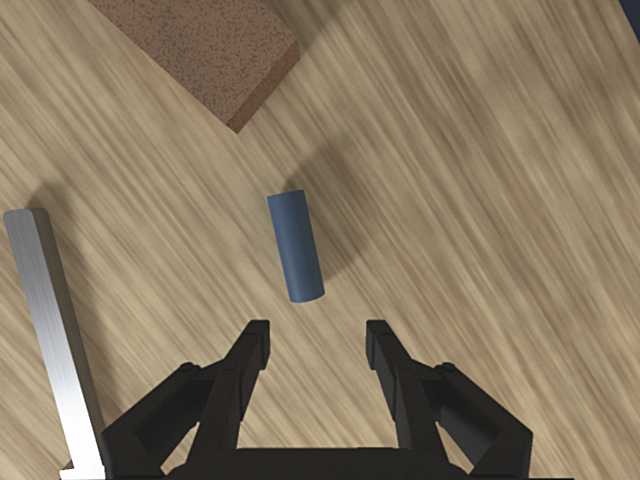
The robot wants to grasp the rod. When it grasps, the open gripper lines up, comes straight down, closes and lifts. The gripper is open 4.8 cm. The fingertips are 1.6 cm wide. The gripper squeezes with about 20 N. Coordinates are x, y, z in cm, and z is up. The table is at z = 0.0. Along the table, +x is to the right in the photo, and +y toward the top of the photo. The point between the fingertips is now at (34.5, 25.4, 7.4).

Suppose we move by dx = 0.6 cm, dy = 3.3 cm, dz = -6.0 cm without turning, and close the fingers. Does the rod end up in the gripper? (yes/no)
no

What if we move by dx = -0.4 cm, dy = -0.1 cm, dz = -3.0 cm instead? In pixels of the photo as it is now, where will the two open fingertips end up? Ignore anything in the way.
(270, 316) and (350, 316)

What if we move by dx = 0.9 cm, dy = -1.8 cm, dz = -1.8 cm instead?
(291, 352) and (375, 352)

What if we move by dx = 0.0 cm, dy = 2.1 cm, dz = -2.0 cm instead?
(275, 285) and (360, 285)

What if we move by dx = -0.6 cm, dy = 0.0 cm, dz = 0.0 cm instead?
(259, 336) and (354, 336)
